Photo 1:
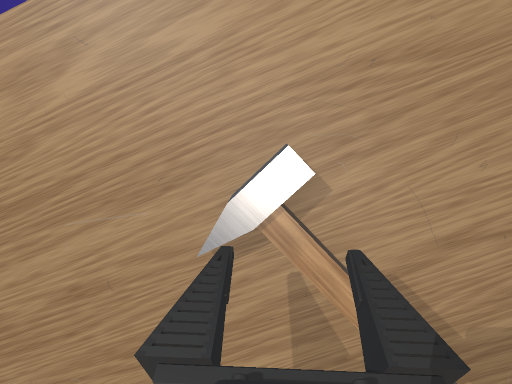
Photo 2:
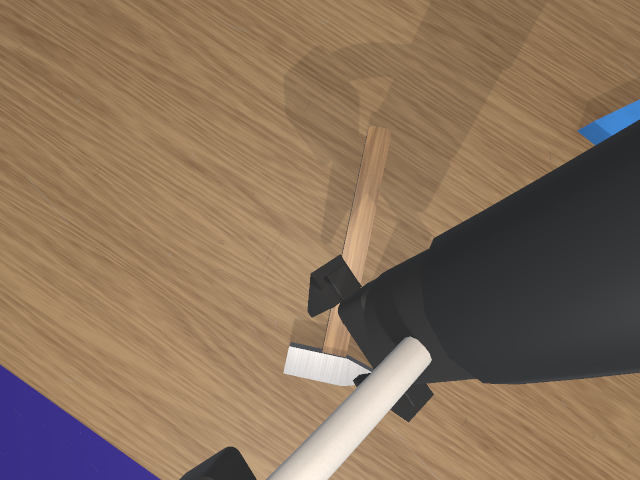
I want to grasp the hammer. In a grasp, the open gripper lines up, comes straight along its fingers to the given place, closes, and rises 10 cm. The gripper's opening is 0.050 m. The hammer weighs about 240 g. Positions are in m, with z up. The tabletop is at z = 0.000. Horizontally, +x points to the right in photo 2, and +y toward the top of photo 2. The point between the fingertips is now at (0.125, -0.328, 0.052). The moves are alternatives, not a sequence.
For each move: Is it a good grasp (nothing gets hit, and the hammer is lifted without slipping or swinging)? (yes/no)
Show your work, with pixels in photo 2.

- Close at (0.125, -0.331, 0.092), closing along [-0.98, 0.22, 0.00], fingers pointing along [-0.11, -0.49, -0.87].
Open fingertips: (296, 352) and (379, 371)
Their height above the table: 0.092 m
Way in: clear.
Between the pads: nothing. They close 0.149 m to the side of it.
Answer: no

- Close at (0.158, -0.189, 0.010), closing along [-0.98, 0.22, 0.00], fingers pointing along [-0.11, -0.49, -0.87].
Open fingertips: (343, 155) and (403, 168)
Their height above the table: 0.010 m
Way in: clear.
The fingers overlap it by 0.008 m from their tips.
Width at the pads: 0.017 m
Once gripped, the pads press on it head-on.
Weight: about 240 g
Center of mass: (331, 348)
That's more twist than the pads can resist.
Answer: no
